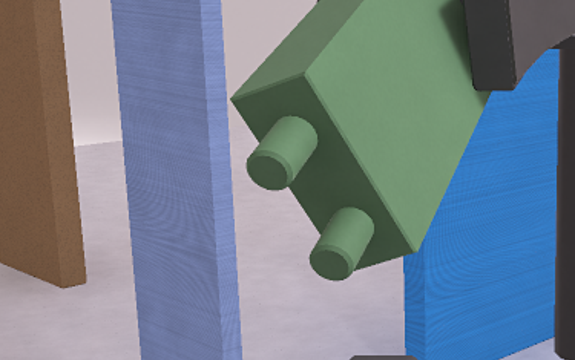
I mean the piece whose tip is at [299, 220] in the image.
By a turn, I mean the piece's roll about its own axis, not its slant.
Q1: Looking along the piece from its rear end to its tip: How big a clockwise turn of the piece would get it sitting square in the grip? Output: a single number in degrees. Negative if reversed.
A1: -19
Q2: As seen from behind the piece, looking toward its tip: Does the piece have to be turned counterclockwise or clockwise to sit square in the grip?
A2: counterclockwise
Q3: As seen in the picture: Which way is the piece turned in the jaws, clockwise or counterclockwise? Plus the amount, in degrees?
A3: counterclockwise, 19 degrees
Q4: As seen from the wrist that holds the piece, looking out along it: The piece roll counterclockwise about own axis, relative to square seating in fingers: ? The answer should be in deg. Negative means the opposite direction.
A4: -19
